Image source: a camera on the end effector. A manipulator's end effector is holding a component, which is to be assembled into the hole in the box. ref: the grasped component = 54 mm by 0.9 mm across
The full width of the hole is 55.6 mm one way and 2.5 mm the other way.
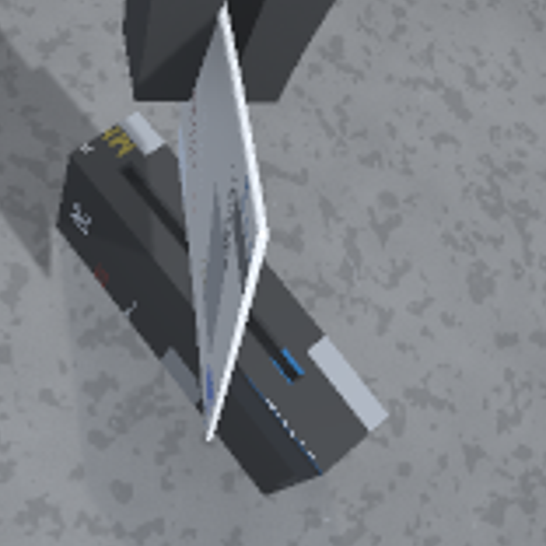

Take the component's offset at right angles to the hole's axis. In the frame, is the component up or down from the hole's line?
It's down from the line in the frame.
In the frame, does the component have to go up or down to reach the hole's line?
It has to go up in the frame.
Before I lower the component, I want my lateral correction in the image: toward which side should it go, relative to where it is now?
The right.
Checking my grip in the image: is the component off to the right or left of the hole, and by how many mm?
Left, 6.4 mm
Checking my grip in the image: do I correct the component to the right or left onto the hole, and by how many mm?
Right, 6.4 mm
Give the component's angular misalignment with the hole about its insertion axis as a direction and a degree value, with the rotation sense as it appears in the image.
clockwise 34 deg
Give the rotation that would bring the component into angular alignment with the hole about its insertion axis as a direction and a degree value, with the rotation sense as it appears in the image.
anticlockwise 34 deg
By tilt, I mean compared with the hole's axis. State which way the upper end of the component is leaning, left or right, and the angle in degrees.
Left, 11 degrees
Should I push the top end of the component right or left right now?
Right
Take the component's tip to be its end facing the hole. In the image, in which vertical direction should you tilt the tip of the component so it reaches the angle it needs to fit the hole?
Up
